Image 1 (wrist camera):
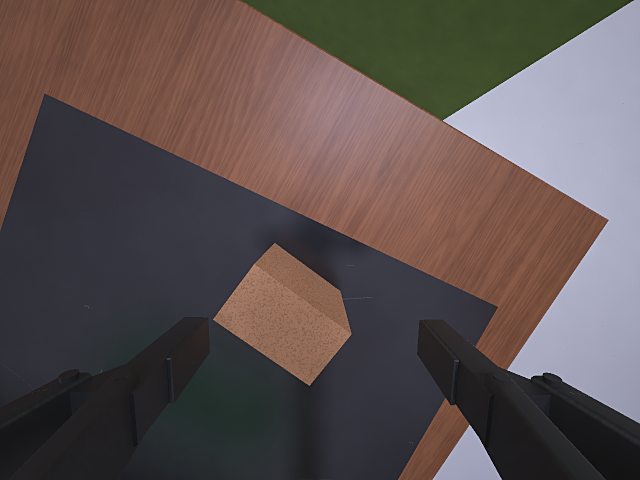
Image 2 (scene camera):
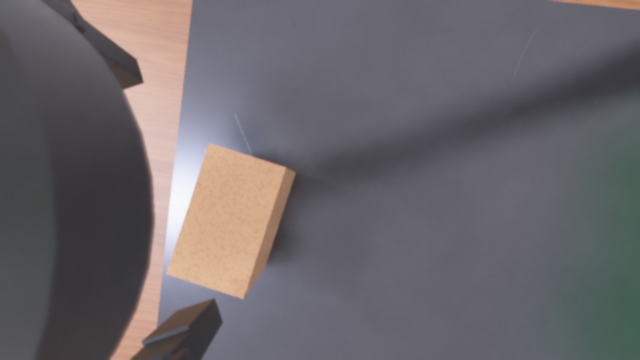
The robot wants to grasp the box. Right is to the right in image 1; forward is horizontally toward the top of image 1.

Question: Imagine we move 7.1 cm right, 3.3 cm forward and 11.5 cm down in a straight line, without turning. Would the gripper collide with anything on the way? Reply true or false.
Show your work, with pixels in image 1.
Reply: Path of the gripper's tip: (314, 335) to (397, 234)
Height above the table: 12.0 cm to 0.5 cm
After 4.6 cm, a finger hits the box at (270, 299).
Answer: true
